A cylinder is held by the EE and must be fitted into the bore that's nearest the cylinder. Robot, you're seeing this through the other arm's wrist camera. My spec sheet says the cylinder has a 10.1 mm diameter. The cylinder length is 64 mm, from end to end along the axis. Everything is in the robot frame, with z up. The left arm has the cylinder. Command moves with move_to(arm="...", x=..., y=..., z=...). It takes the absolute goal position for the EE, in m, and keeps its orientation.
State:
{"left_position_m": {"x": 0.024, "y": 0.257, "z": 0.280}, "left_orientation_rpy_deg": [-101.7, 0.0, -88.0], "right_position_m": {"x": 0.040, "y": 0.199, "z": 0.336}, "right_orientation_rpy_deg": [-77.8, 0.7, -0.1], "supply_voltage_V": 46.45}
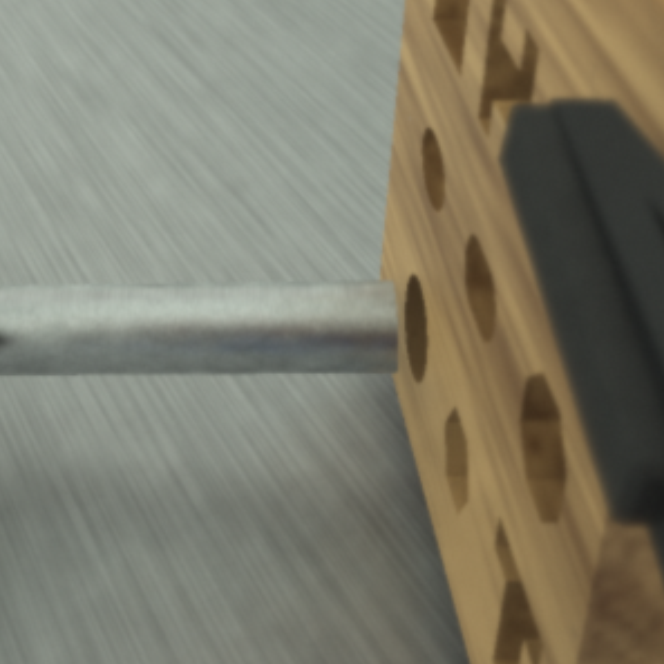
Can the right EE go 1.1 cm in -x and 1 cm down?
move_to(arm="right", x=0.029, y=0.199, z=0.326)
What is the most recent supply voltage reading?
46.45 V
